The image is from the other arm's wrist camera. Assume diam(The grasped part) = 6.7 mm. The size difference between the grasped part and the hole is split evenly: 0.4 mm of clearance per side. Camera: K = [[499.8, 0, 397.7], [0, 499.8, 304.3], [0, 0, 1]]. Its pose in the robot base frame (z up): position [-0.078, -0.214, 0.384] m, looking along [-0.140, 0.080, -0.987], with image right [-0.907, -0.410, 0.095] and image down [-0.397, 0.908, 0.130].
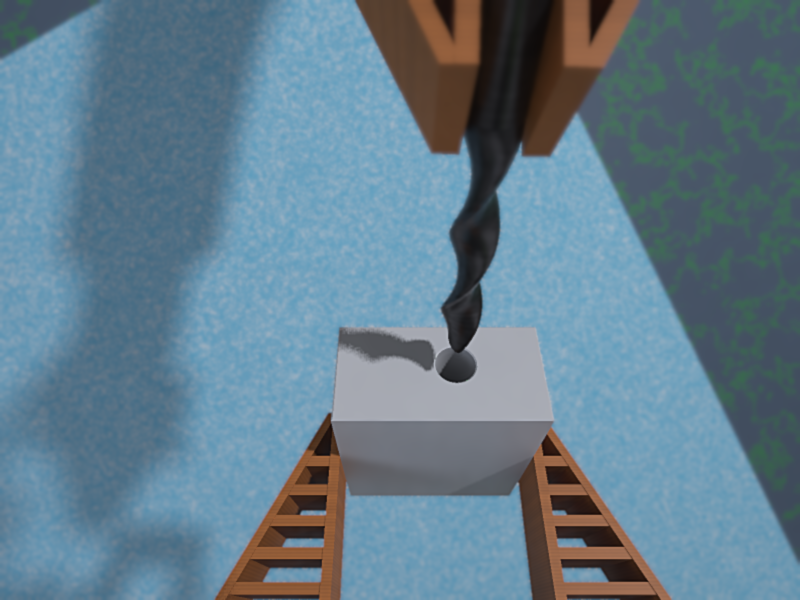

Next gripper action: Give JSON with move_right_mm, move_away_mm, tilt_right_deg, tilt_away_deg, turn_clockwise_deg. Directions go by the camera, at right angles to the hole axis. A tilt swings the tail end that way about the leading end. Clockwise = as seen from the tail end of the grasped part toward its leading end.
{"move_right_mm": 0.6, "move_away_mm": -0.7, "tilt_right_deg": 0, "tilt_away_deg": 0, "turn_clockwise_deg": 0}
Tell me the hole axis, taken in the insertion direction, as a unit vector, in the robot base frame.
[-0.35, 0.61, -0.71]
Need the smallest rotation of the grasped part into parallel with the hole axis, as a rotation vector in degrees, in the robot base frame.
[0, 0, 0]
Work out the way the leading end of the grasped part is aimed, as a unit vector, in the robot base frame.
[-0.35, 0.61, -0.71]
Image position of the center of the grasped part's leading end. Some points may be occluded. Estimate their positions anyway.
(456, 336)
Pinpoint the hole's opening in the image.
(455, 363)
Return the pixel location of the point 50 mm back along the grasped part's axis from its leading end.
(508, 30)
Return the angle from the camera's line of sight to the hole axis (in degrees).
31 deg
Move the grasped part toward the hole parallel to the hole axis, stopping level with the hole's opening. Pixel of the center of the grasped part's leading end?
(452, 359)
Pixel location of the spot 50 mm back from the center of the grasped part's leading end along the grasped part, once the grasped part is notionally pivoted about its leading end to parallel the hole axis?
(508, 31)
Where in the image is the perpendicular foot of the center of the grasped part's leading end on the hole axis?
(459, 340)
